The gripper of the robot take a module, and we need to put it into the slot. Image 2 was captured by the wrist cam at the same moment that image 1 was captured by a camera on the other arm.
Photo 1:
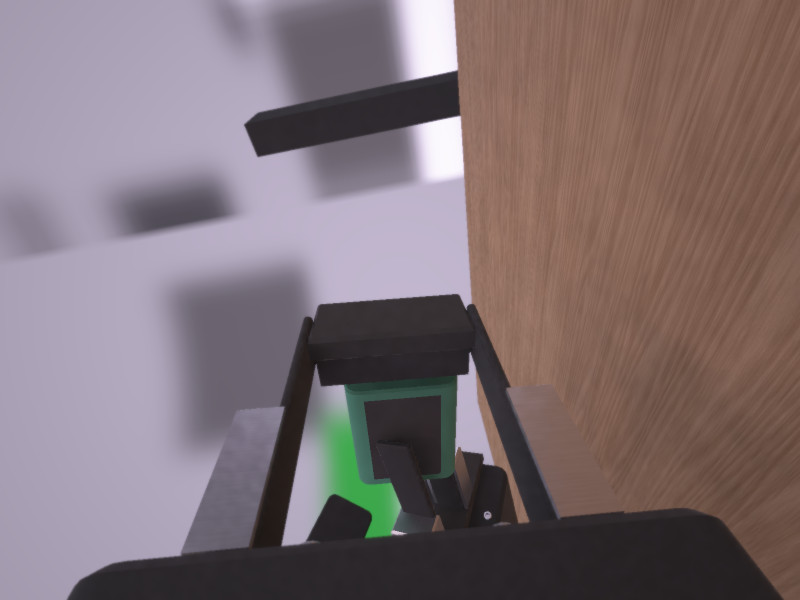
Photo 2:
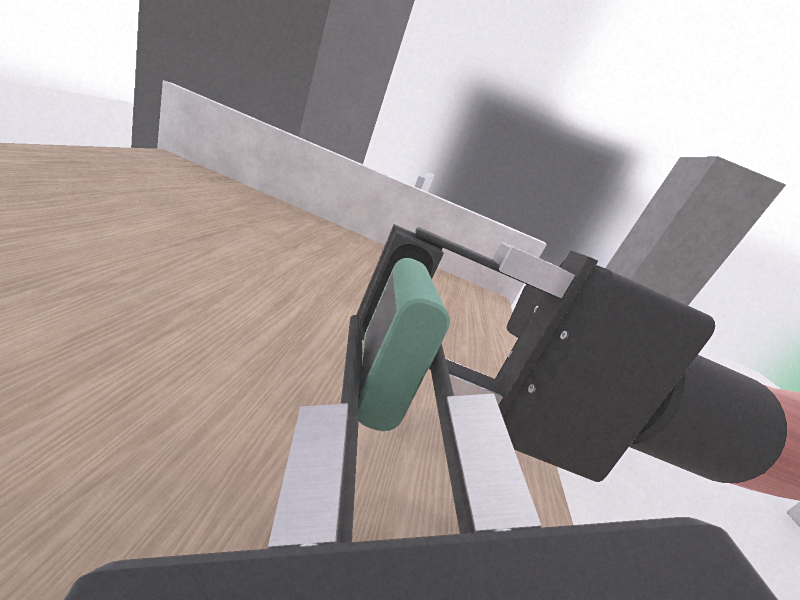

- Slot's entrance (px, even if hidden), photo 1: [393, 361]
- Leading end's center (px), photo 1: [400, 376]
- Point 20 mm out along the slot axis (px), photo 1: [396, 395]
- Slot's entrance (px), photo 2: [396, 296]
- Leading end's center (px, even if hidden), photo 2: [395, 306]
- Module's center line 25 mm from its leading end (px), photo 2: [396, 325]
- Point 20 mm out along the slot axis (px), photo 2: [398, 309]
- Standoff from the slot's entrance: 9 mm
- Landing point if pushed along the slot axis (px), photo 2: [394, 300]
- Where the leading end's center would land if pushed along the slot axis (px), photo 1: [399, 360]
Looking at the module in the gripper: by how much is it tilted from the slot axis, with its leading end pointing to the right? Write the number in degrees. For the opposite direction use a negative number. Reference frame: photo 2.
0
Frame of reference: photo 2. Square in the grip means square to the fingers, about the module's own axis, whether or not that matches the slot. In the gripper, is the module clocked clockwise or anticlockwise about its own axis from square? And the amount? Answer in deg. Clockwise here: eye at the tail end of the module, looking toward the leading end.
26 deg clockwise
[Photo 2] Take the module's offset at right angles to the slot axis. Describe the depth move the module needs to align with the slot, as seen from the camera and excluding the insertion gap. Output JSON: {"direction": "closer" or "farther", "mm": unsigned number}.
{"direction": "closer", "mm": 2}
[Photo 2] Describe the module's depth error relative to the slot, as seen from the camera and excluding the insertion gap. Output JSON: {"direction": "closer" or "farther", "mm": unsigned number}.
{"direction": "farther", "mm": 2}
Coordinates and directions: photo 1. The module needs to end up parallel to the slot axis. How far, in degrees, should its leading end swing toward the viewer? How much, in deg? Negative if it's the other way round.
0
